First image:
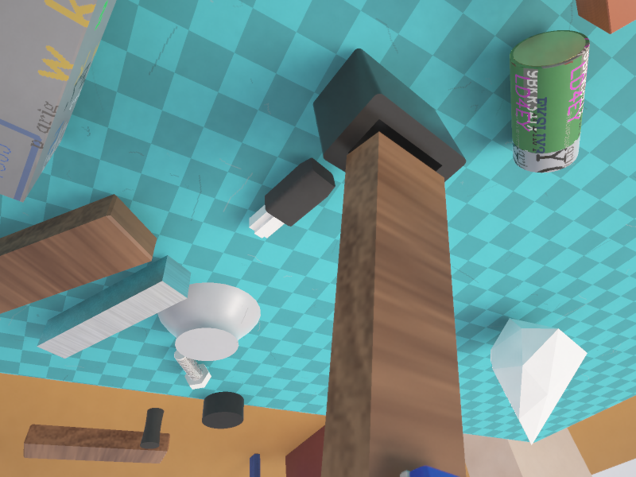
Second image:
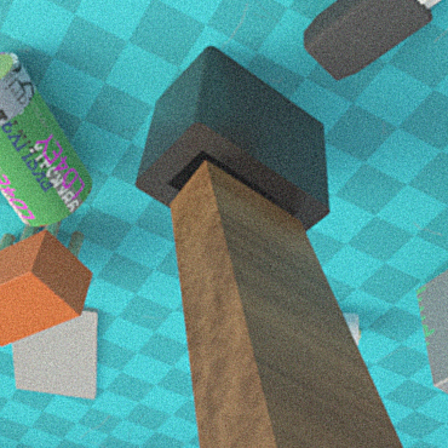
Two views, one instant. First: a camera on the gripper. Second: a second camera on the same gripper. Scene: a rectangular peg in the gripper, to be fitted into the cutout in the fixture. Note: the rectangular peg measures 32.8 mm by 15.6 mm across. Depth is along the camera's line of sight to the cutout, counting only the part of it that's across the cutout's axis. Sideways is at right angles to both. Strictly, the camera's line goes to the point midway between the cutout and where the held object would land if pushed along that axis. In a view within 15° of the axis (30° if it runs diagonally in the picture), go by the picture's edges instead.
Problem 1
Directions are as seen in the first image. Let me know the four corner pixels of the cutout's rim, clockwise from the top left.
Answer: (379, 118), (442, 165), (411, 193), (348, 152)
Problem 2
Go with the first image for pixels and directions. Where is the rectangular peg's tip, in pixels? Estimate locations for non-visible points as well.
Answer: (396, 164)
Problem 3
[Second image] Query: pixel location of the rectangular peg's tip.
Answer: (236, 211)
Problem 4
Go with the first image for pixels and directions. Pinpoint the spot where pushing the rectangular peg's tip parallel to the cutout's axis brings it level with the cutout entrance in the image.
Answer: (393, 157)
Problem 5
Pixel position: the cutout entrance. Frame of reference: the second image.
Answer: (232, 198)
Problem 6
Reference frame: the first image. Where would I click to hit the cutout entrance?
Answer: (396, 159)
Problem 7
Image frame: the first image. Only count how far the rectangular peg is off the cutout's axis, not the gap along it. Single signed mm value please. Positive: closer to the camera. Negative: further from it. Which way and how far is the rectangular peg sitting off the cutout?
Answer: 1.3
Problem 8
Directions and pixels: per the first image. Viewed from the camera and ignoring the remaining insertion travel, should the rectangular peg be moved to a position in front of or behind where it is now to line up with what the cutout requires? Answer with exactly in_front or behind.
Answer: behind
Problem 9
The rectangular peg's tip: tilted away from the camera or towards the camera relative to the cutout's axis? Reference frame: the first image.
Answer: towards
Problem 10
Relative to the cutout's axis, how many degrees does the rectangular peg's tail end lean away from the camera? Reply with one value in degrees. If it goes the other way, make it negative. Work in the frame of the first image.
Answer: +9
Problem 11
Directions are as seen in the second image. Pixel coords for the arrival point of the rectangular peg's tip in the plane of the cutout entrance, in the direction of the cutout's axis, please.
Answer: (236, 200)
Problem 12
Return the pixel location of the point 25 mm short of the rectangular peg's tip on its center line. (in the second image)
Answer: (251, 262)
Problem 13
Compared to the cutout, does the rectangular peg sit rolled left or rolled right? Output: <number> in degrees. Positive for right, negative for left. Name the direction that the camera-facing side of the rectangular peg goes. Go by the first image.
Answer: 0
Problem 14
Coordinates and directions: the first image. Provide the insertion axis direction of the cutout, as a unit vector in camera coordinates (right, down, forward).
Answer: [-0.10, -0.70, 0.71]
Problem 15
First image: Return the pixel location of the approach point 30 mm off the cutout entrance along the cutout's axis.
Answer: (419, 213)
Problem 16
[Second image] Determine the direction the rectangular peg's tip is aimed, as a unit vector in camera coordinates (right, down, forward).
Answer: [-0.12, -0.37, 0.92]
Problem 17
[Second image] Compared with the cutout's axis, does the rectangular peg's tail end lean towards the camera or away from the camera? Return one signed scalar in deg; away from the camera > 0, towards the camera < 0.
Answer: -15
